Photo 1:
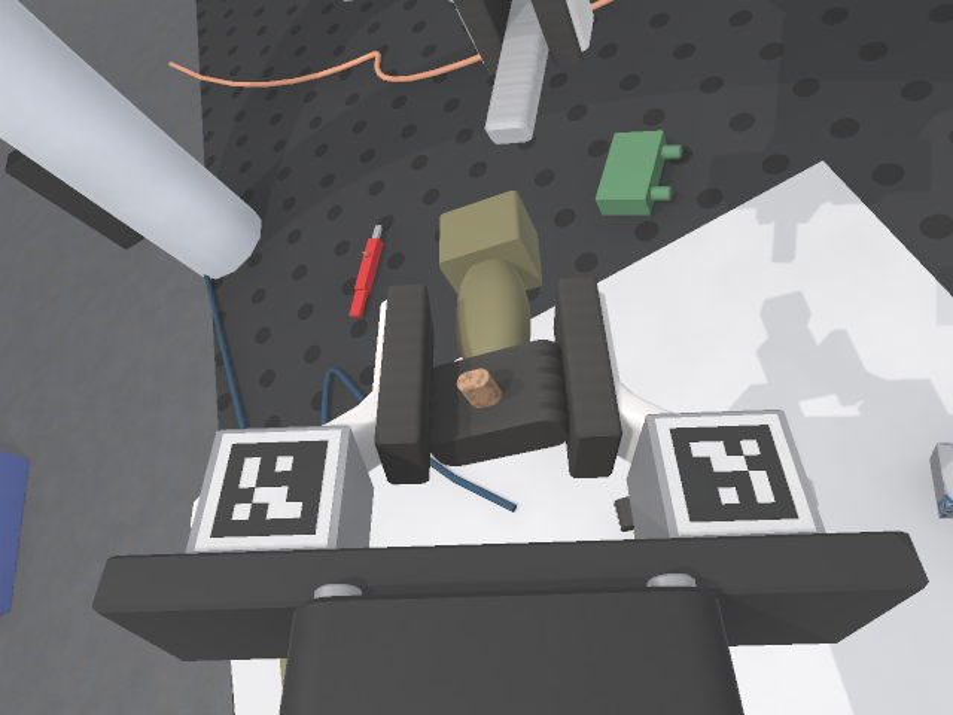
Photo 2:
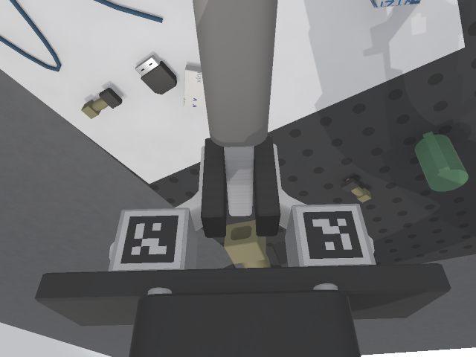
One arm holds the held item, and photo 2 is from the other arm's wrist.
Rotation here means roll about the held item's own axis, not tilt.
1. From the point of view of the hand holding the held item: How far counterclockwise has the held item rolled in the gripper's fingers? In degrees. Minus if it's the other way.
20
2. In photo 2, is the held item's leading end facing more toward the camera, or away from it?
toward
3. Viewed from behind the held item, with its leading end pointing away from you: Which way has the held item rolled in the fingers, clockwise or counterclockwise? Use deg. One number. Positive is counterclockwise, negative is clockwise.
20
